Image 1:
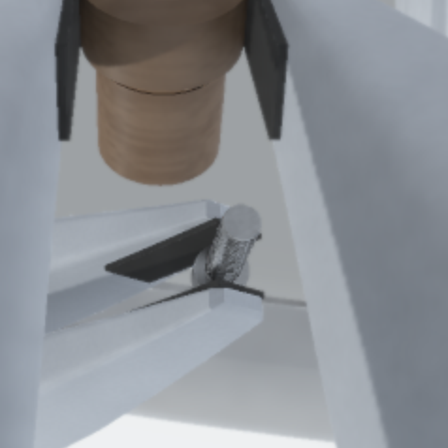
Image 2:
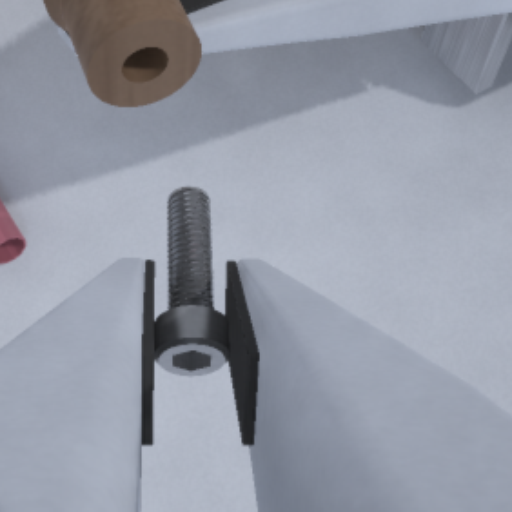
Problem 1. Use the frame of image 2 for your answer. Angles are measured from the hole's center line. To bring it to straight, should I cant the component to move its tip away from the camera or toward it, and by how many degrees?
Tip toward the camera, 8°
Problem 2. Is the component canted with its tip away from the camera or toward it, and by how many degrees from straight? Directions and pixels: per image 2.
Tip away from the camera, 8°
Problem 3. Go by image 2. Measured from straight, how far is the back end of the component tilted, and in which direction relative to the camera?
8°, toward the camera
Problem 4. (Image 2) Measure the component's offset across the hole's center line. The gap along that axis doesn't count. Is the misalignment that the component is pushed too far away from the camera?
Yes
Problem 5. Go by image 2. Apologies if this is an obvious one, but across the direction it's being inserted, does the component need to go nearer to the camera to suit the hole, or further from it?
nearer
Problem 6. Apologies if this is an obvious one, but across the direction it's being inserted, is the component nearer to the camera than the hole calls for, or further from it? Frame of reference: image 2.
further
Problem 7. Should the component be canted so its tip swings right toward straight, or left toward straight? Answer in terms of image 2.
Left
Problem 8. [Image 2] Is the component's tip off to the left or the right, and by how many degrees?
The right, 17°
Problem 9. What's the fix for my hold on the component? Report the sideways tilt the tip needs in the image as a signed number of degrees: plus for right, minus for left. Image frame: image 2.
-17°
